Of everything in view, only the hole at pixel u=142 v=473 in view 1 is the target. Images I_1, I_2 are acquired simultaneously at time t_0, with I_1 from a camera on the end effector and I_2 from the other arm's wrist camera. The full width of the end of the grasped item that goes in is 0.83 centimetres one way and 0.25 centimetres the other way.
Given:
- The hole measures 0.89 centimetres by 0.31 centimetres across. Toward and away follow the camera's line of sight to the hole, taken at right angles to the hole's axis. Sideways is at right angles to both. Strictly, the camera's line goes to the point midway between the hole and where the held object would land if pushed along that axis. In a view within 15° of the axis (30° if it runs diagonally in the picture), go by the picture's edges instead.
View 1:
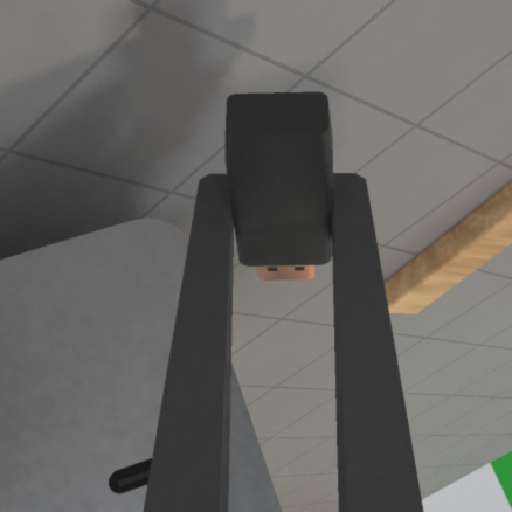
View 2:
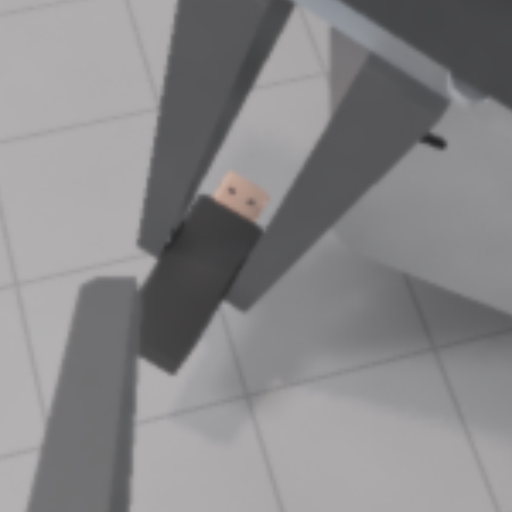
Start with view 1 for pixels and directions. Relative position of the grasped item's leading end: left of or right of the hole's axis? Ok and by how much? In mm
24 mm right
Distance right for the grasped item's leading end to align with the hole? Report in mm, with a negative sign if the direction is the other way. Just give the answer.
-24
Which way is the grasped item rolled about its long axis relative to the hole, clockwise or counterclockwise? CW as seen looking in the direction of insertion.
Clockwise
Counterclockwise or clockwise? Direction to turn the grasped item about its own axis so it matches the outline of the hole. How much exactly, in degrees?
19° counterclockwise
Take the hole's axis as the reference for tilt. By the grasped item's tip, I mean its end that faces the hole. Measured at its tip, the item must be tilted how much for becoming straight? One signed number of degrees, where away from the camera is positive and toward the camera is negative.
+4°
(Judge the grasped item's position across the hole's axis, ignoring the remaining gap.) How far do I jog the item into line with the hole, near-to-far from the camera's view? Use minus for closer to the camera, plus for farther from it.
-20 mm
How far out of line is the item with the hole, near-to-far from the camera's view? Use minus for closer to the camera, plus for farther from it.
+20 mm
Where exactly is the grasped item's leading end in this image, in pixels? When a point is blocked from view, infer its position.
(286, 272)
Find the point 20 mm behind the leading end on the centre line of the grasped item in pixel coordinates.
(281, 189)
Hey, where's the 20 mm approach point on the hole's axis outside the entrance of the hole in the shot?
(119, 427)
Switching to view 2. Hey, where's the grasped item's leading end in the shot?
(248, 184)
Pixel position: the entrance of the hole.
(420, 135)
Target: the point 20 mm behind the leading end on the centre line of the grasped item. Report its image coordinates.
(191, 279)
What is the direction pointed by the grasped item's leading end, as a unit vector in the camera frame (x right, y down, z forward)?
[0.42, -0.77, 0.47]
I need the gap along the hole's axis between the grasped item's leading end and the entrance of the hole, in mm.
8
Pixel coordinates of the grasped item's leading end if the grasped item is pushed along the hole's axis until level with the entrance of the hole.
(272, 149)
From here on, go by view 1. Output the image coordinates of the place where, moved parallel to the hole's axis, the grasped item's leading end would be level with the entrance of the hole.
(286, 298)
